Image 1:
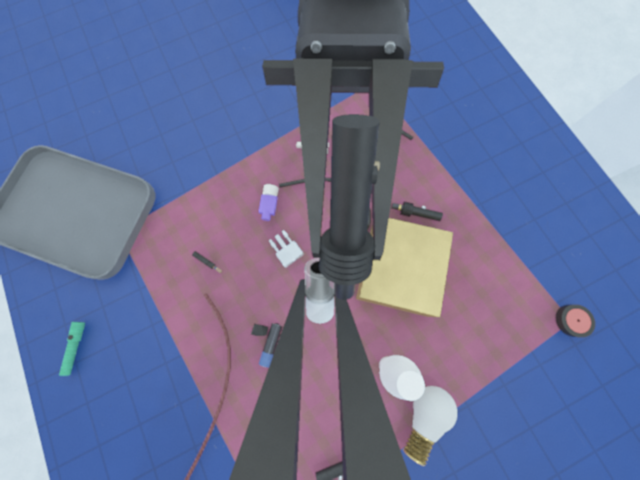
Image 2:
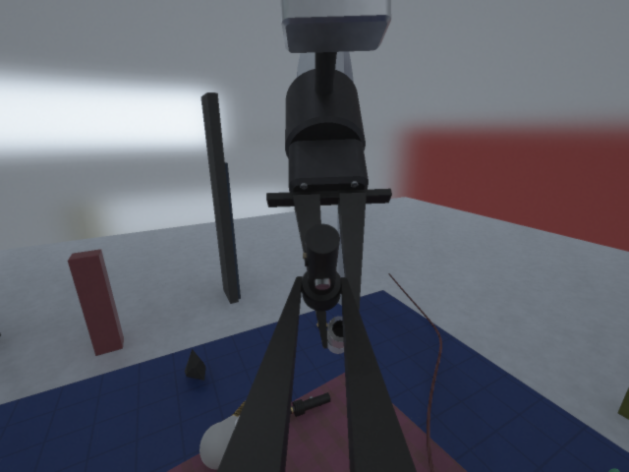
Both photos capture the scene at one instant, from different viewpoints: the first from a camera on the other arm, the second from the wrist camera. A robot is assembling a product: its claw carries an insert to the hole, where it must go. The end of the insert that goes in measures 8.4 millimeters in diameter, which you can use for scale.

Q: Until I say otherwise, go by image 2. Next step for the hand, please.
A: Shift the insert 11.7 mm right and 12.6 mm towards the camera. Then guide it straight in.
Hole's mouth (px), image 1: (319, 267)
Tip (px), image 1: (343, 292)
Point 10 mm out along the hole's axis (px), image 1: (319, 249)
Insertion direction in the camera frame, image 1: [0.00, 0.79, 0.61]
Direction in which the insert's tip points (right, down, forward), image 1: [0.00, 0.79, 0.61]
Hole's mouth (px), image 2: (340, 328)
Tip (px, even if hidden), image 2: (321, 302)
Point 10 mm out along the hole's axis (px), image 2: (342, 323)
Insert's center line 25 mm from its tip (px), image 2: (321, 283)
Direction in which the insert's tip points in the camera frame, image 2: [0.01, 0.53, 0.85]
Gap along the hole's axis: 0.2 mm
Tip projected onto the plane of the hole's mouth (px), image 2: (321, 302)
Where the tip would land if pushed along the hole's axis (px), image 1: (343, 292)

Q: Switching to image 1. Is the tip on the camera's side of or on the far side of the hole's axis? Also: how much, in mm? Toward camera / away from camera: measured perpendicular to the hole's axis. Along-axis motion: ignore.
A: 14.0 mm to the camera's side

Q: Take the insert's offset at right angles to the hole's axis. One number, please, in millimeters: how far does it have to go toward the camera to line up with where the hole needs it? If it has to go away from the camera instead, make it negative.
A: -14.0 mm
